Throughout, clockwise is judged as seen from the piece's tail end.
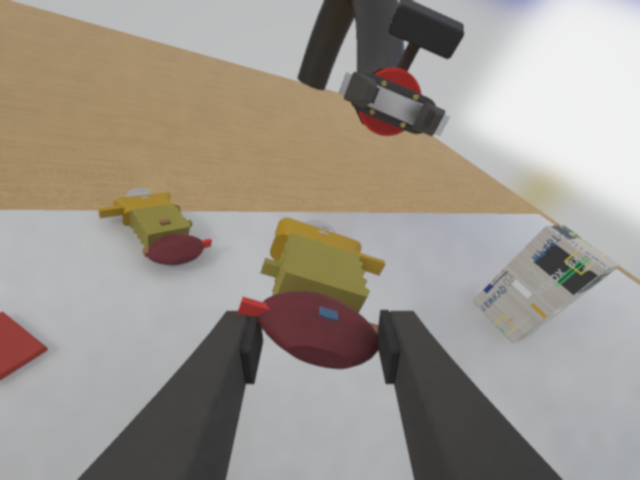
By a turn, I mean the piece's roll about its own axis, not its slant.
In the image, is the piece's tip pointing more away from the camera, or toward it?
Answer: away

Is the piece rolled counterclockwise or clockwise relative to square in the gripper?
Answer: clockwise
